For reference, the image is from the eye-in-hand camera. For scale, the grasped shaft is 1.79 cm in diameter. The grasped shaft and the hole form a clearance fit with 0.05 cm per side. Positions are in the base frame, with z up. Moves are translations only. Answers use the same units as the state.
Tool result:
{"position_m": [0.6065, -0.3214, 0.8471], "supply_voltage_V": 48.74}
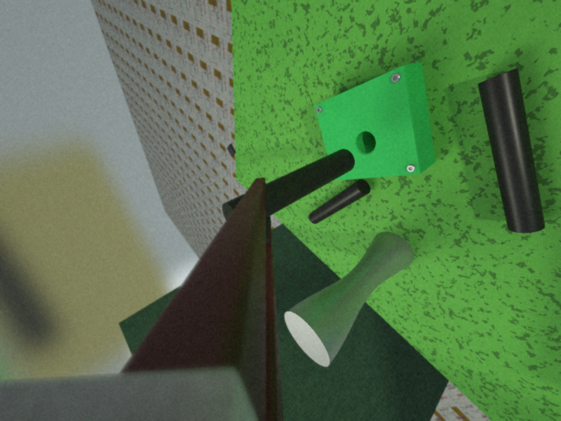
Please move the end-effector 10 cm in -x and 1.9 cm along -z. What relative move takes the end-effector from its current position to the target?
[-0.1000, 0.0000, -0.0190]
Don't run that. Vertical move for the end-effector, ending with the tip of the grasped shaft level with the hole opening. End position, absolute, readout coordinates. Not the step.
[0.6065, -0.3214, 0.8086]
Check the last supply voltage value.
48.74 V
